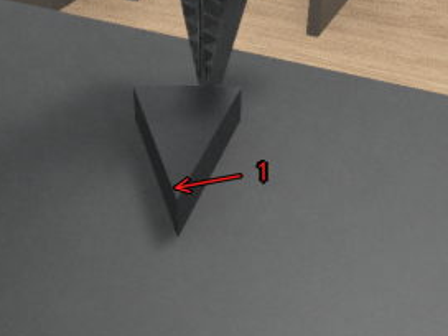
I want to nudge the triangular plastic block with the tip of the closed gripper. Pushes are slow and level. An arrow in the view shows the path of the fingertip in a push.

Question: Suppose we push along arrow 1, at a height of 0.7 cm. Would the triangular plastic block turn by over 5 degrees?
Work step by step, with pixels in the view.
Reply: The push goes from (240, 175) to (176, 187).
In the view, it goes mostly left.
The center of mass is at (184, 135). Projected to the push's height, it's at (184, 144).
The push's line passes below the center of mass.
Pushing left, below the center of mass, turns it clockwise.
Answer: Yes.
